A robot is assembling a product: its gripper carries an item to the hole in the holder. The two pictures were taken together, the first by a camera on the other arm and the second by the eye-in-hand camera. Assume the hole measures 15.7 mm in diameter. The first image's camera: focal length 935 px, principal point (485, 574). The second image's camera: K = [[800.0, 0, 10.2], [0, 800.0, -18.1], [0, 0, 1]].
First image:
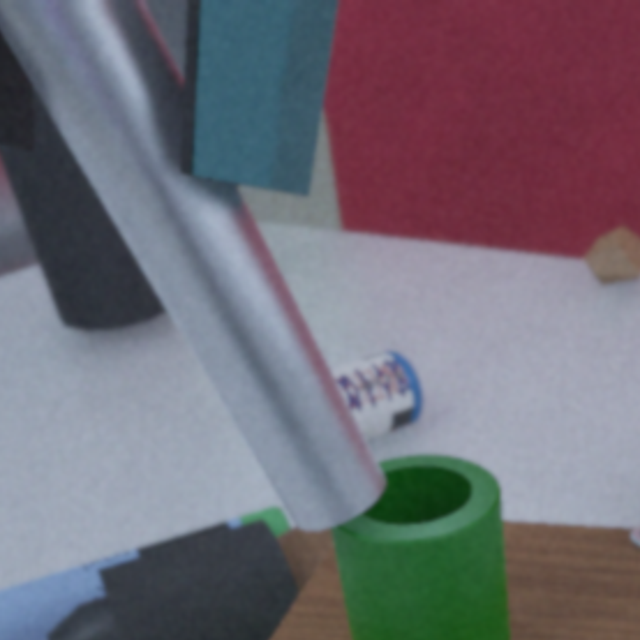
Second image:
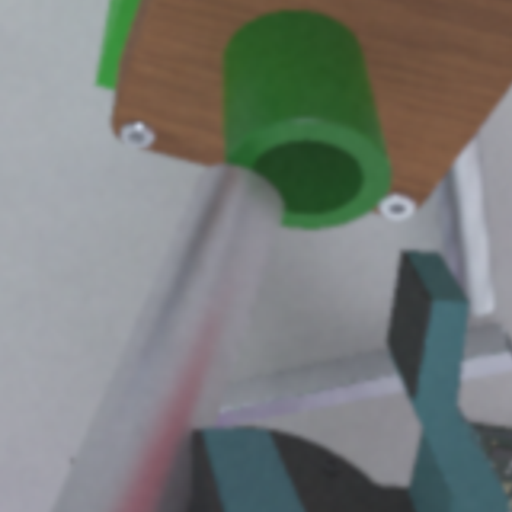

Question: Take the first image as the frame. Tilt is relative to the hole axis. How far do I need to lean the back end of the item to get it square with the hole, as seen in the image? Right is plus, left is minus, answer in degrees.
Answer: 17°

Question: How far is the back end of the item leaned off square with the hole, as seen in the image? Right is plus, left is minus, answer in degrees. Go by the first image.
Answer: -17°

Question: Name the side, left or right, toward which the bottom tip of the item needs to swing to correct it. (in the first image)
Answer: left

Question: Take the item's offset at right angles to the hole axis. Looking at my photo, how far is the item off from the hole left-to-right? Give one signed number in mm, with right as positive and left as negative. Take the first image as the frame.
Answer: -9.7 mm

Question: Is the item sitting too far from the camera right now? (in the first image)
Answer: No
